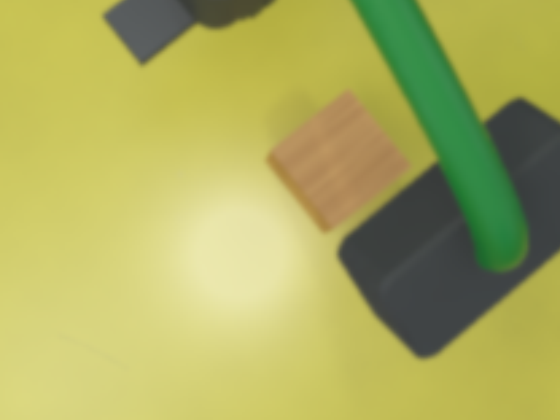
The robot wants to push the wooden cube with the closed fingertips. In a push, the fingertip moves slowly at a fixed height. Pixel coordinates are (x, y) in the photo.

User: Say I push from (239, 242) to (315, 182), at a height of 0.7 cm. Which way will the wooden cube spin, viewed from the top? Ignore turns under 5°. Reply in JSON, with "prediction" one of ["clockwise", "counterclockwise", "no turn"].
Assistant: {"prediction": "no turn"}
